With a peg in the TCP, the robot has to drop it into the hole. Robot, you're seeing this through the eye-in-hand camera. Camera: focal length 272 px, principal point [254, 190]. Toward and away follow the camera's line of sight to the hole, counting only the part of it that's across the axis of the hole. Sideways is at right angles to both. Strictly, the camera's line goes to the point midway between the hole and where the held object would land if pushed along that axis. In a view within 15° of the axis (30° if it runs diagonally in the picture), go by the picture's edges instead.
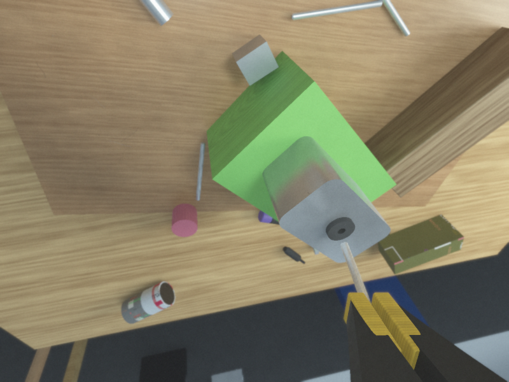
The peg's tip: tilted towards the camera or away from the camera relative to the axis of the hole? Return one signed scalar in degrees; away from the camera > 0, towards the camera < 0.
6

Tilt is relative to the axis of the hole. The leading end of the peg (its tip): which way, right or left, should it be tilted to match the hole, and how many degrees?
Left, 7°

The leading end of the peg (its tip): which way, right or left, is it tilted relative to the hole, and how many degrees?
Right, 7°
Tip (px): [343, 243]
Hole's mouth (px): [341, 231]
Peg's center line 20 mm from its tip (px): [354, 272]
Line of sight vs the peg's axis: 53 degrees
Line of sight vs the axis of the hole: 56 degrees
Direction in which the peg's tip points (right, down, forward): [-0.04, -0.62, 0.78]
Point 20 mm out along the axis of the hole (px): [356, 257]
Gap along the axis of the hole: 9.9 mm
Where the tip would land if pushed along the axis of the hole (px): [336, 230]
